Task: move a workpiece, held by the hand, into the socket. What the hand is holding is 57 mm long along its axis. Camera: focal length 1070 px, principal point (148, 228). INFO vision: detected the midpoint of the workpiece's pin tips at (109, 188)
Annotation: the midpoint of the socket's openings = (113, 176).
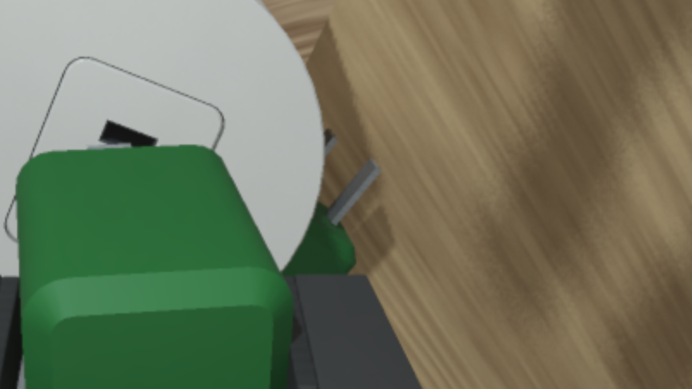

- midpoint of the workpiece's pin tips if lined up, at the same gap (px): (113, 192)
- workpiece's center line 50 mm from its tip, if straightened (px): (116, 357)
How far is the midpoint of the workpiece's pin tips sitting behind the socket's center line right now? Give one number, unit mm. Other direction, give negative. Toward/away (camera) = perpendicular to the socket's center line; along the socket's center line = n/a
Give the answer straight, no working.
-0.8
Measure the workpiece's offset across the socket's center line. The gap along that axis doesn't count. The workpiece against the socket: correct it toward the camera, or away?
away
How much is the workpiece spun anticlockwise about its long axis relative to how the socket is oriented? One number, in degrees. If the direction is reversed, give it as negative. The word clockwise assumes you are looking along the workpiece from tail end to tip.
22.9
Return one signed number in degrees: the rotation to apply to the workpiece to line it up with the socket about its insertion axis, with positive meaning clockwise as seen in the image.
22.9
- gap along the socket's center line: 7.2 mm
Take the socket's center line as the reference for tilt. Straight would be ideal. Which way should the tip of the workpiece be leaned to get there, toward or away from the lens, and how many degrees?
Away from the lens, 2.4°
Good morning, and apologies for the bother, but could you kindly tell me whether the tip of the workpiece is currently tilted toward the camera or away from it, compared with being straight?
Toward
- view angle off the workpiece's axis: 23.8 deg
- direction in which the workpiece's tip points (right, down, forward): [-0.13, -0.43, 0.90]
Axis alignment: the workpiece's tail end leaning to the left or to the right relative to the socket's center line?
right
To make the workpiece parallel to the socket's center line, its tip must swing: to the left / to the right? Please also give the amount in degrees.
right, 4.5 deg
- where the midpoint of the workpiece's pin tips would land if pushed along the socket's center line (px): (108, 171)
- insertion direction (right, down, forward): [-0.05, -0.39, 0.92]
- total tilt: 5.1 deg
